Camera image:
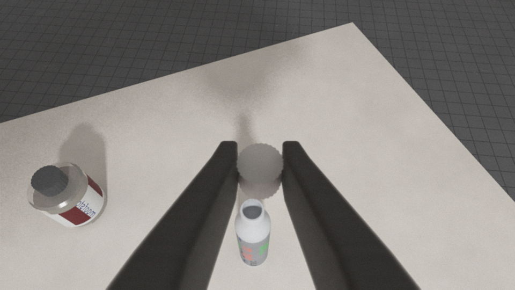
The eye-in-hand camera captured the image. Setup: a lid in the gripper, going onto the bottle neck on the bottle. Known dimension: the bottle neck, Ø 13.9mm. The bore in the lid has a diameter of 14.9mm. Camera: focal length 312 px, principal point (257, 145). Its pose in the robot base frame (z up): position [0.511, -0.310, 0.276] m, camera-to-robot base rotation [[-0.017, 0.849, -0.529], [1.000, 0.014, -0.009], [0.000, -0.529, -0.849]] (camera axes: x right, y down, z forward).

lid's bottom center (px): (259, 179)
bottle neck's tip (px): (252, 209)
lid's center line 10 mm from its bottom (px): (259, 169)
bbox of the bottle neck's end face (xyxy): [240, 198, 264, 221]
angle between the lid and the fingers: 52 degrees
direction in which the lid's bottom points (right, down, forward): [0.00, 0.53, 0.85]
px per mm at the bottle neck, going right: 1.7
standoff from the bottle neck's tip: 38.1 mm
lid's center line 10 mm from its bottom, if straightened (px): (259, 169)
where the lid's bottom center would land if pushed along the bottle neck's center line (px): (259, 208)
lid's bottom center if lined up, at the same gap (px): (251, 180)
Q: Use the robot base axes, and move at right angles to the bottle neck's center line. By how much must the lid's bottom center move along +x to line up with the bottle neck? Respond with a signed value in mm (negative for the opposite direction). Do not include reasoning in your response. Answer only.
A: 0.7
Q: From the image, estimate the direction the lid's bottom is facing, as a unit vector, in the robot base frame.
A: [0.00, 0.00, -1.00]
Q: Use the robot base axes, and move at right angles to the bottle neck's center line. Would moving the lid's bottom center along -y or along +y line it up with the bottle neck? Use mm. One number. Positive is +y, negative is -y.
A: -4.1
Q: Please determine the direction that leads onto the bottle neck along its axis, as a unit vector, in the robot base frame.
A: [0.00, 0.00, -1.00]
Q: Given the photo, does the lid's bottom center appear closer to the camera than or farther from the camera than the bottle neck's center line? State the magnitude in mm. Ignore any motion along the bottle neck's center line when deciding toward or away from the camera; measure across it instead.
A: 0.5 mm farther
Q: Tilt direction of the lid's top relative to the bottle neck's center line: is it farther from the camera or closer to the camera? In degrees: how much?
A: 0 degrees
